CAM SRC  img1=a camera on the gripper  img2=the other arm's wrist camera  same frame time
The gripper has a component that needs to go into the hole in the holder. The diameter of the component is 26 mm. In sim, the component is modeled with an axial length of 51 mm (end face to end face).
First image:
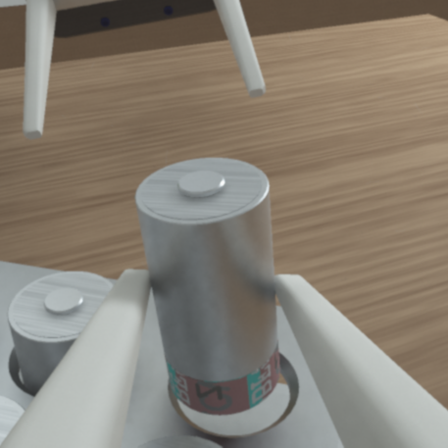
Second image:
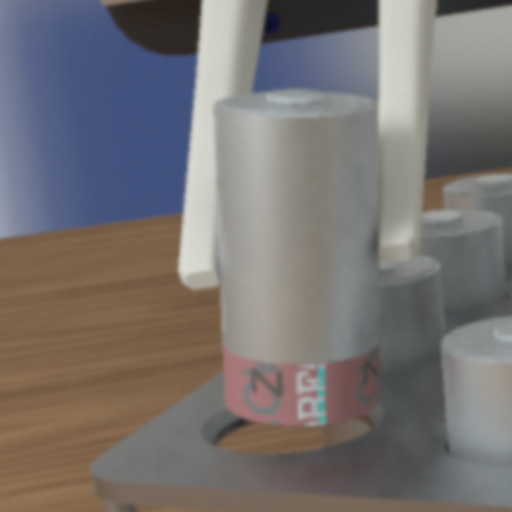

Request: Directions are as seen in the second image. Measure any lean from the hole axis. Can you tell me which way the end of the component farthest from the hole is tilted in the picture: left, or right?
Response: Right

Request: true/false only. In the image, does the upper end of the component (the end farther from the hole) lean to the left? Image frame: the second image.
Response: false

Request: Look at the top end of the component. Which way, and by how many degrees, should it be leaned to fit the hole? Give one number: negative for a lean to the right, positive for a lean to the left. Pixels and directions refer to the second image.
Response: +5°

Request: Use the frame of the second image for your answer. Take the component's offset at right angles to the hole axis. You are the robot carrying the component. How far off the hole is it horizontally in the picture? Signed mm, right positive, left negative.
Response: +2 mm

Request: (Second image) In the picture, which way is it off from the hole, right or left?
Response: right
